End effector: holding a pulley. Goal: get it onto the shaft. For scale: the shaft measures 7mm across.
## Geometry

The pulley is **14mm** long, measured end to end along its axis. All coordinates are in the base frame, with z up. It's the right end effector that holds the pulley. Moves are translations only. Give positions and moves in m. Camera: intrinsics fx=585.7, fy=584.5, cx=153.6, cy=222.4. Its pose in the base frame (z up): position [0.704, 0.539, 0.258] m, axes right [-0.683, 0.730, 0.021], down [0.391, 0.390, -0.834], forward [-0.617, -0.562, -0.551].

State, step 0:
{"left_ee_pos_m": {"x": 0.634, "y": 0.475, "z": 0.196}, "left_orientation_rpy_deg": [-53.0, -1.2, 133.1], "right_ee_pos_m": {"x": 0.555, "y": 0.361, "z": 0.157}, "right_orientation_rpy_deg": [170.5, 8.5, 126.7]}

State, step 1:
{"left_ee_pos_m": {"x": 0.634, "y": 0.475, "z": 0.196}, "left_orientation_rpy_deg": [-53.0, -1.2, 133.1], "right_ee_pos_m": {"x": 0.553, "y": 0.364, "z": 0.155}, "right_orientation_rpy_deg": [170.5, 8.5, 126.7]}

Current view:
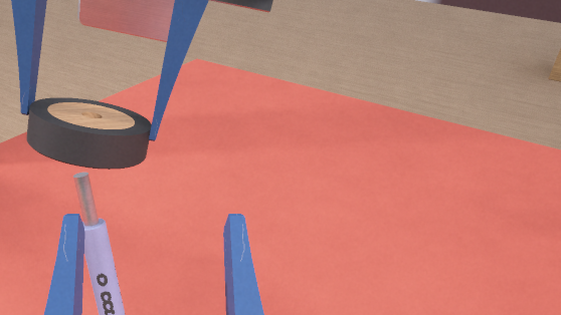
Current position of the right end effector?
{"x": 0.553, "y": 0.364, "z": 0.155}
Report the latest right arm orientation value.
[170.5, 8.5, 126.7]
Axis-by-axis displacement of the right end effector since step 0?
{"x": -0.002, "y": 0.003, "z": -0.002}
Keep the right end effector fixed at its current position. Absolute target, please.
{"x": 0.553, "y": 0.364, "z": 0.155}
